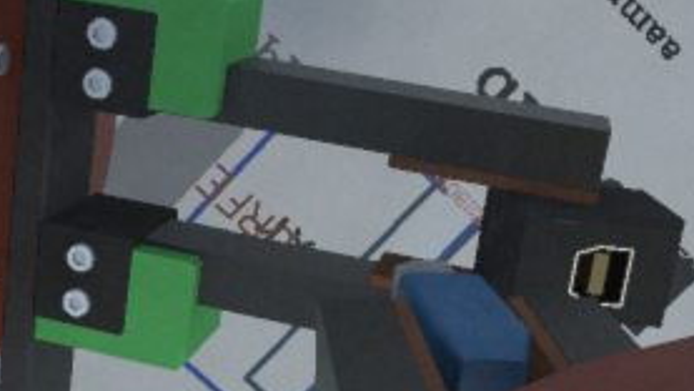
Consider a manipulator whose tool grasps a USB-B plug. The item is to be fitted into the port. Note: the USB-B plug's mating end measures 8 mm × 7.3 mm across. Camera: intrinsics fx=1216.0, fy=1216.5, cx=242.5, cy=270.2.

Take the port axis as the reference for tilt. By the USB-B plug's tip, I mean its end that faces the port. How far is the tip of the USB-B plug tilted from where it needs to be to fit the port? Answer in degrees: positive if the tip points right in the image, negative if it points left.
-4.4°
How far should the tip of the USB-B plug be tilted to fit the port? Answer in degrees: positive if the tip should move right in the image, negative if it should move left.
+4.4°
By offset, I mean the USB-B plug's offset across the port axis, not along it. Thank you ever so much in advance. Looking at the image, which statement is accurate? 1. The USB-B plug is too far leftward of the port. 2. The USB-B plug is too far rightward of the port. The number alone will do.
1
